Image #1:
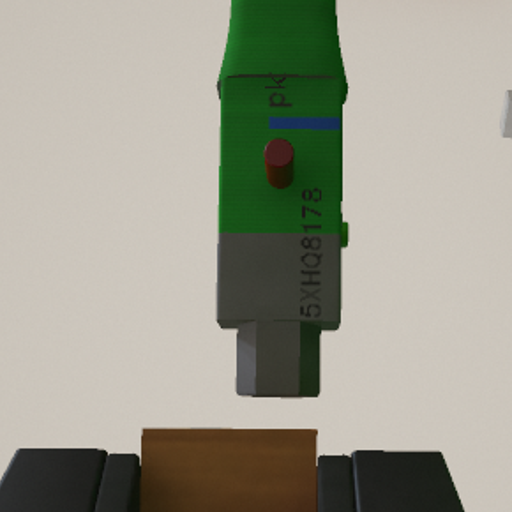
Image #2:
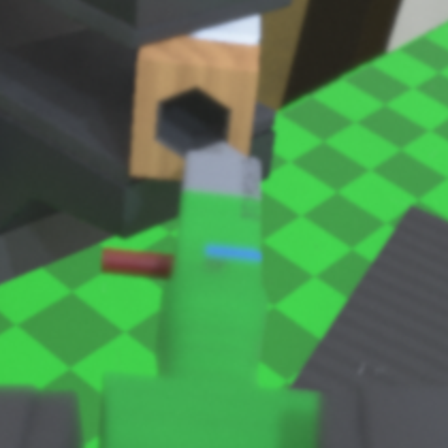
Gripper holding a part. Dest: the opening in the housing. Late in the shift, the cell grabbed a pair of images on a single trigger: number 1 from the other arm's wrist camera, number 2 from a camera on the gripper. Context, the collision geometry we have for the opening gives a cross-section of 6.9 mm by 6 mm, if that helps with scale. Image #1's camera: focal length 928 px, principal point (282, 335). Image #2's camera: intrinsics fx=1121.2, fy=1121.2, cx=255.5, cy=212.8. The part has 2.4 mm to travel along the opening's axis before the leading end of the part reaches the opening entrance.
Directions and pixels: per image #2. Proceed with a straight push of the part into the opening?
Not yet. Shift the part 2.8 mm to the left and 3.1 mm nearer to the camera. Then push it straight in.
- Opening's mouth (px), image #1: (233, 428)
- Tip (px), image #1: (277, 396)
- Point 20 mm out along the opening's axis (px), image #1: (237, 153)
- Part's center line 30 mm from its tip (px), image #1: (283, 9)
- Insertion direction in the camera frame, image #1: [-0.01, 1.00, -0.10]
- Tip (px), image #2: (219, 171)
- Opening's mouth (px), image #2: (192, 124)
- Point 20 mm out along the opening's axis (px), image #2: (177, 244)
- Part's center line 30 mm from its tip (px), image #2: (207, 392)
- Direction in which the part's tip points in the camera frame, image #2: [0.00, -0.52, 0.86]
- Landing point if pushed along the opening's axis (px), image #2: (220, 158)
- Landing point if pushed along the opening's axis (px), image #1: (277, 428)
